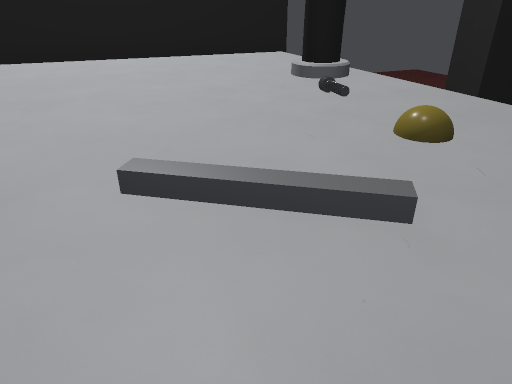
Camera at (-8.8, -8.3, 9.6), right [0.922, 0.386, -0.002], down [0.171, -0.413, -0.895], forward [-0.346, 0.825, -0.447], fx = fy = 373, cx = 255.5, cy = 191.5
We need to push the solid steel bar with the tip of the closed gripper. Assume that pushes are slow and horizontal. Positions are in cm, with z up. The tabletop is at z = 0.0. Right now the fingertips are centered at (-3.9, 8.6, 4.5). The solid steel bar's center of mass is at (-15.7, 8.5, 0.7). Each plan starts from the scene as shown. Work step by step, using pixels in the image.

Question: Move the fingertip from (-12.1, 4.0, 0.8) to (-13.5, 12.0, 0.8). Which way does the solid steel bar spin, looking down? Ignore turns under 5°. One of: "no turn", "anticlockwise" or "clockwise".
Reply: Center of mass: (259, 187)
Path: (300, 246) to (315, 170)
Looking along the push, its line passes 2.8 cm right of the center of mass.
Pushing on the right turns it counterclockwise.
Answer: anticlockwise

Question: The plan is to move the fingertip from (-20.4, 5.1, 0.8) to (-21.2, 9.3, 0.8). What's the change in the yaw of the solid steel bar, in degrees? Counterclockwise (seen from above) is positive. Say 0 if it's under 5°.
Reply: Center of mass: (259, 187)
Path: (148, 198) to (181, 167)
Looking along the push, its line passes 5.2 cm left of the center of mass.
Pushing on the left turns it clockwise.
Answer: -20

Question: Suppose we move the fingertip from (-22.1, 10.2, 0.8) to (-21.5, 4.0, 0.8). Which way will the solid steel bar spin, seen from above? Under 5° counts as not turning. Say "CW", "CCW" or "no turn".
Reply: Center of mass: (259, 187)
Path: (177, 159) to (115, 204)
Looking along the push, its line passes 6.2 cm right of the center of mass.
Pushing on the right turns it counterclockwise.
Answer: CCW

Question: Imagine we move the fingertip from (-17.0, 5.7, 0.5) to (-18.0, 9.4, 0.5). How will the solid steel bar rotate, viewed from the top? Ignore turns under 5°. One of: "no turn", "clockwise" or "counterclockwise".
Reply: Center of mass: (259, 187)
Path: (213, 210) to (228, 178)
Looking along the push, its line passes 2.0 cm left of the center of mass.
Pushing on the left turns it clockwise.
Answer: clockwise

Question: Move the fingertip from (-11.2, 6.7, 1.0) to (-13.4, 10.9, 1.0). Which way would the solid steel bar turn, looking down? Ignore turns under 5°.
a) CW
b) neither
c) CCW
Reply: Center of mass: (259, 187)
Path: (334, 215) to (312, 174)
Looking along the push, its line passes 3.2 cm right of the center of mass.
Pushing on the right turns it counterclockwise.
Answer: c

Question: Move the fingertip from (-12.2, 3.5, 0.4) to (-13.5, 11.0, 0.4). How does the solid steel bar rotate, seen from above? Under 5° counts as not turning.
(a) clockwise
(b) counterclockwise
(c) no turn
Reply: Center of mass: (259, 187)
Path: (293, 259) to (310, 181)
Looking along the push, its line passes 2.6 cm right of the center of mass.
Pushing on the right turns it counterclockwise.
Answer: b

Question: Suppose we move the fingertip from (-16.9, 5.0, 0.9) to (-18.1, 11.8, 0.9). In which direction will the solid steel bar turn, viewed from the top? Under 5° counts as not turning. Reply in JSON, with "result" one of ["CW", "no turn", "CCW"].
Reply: Center of mass: (259, 187)
Path: (208, 210) to (243, 158)
Looking along the push, its line passes 1.8 cm left of the center of mass.
Pushing on the left turns it clockwise.
Answer: {"result": "CW"}

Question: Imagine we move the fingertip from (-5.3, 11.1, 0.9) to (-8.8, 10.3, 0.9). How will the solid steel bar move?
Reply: Center of mass: (259, 187)
Path: (471, 197) to (397, 192)
Looking along the push, its line passes 0.2 cm right of the center of mass.
That leaves almost no lever to turn it.
Answer: It slides along with almost no turn.
